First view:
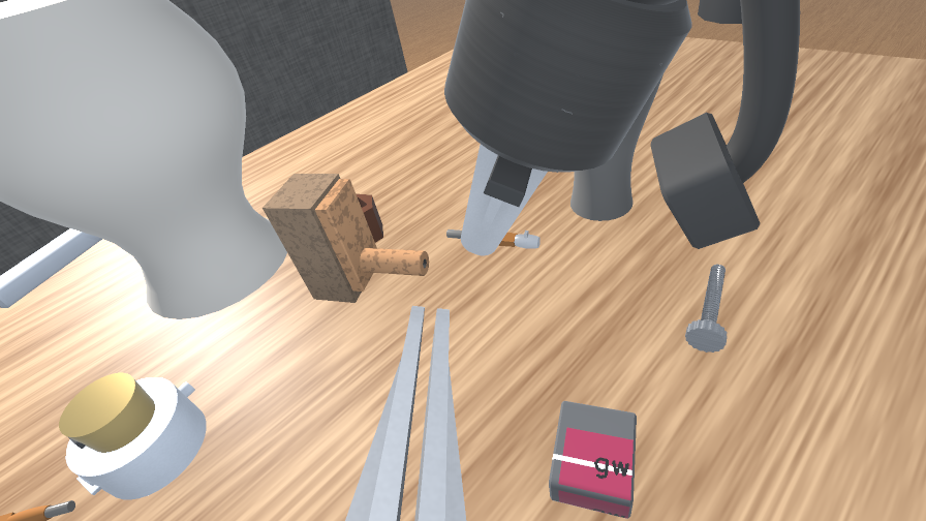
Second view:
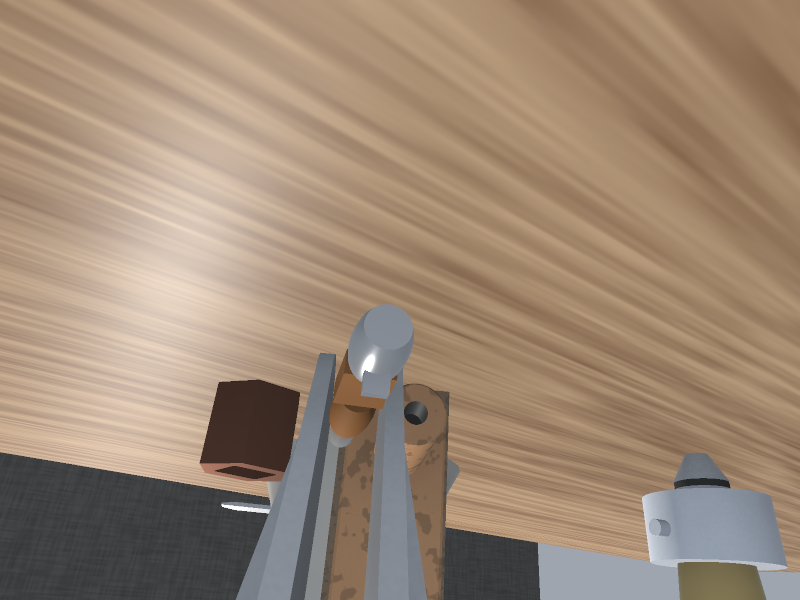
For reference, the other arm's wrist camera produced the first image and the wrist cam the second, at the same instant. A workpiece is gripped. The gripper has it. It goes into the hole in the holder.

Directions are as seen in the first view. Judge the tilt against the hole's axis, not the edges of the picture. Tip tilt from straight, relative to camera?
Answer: 4.3° away from the camera.
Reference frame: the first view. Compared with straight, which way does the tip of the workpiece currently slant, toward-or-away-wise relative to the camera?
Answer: Away from the camera
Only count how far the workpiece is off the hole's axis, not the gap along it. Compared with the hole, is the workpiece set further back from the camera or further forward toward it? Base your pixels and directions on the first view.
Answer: Further back
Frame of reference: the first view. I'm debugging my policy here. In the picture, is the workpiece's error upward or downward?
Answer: Upward
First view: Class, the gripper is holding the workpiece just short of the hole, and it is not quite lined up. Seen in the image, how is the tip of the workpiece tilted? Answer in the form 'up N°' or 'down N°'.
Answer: up 3.5°
